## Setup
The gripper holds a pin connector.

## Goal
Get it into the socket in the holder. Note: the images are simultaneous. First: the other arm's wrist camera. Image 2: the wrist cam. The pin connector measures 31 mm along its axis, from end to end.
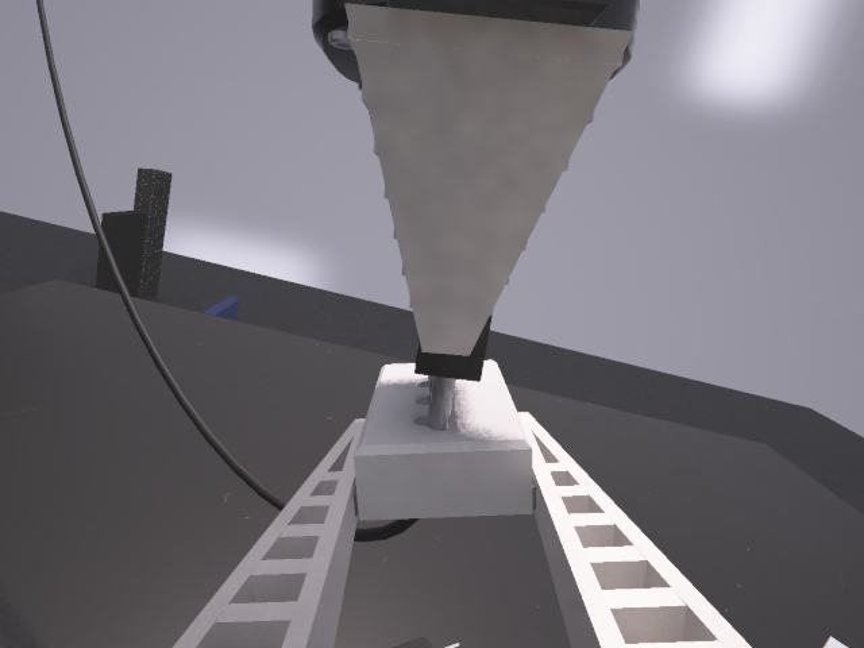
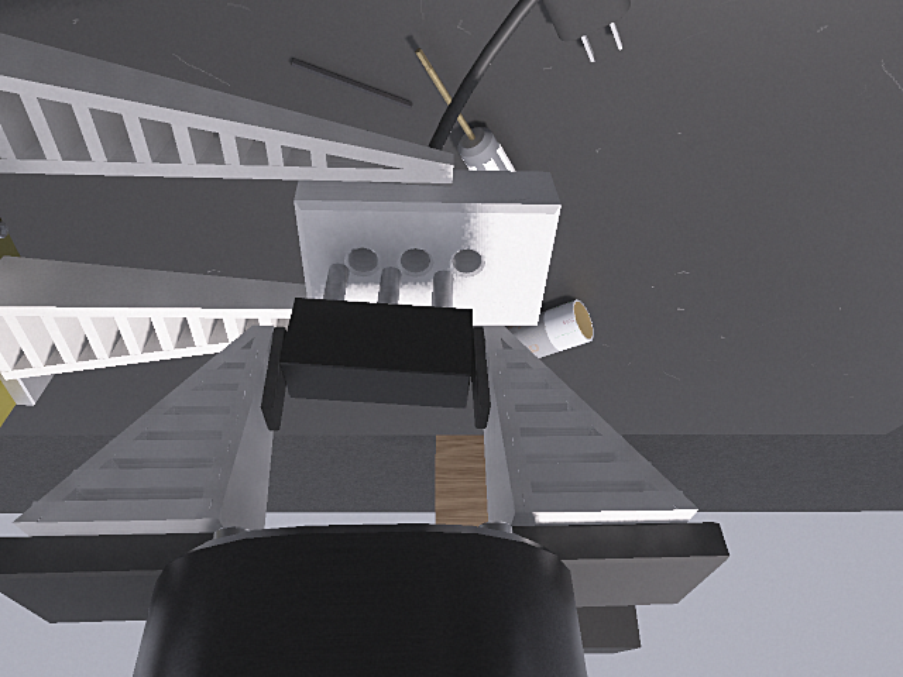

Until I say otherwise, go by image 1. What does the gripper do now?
Tilt the pin connector's back end 10 degrees left and 5 degrees farther from the camera, pivoting on its leading end. Shift the pin connector 2.0 mm left and 5.5 mm farther from the camera. Then guide it straight in.

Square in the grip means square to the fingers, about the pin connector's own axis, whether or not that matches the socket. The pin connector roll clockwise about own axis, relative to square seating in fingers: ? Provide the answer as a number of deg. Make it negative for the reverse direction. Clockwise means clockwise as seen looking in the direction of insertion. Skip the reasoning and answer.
0
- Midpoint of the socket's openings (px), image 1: (429, 398)
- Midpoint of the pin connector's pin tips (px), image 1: (437, 400)
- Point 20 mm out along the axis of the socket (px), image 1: (425, 320)
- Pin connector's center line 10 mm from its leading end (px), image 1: (443, 361)
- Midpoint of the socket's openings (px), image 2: (415, 262)
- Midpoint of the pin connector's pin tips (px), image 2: (391, 273)
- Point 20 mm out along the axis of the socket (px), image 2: (416, 320)
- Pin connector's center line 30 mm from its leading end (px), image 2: (377, 384)
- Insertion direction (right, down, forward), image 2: [-0.05, -0.69, 0.72]
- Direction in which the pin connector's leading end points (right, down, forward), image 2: [0.04, -0.80, 0.59]
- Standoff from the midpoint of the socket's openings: 1.6 mm
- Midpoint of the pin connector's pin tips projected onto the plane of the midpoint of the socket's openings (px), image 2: (391, 269)
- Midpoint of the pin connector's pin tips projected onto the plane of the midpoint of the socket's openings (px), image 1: (437, 406)
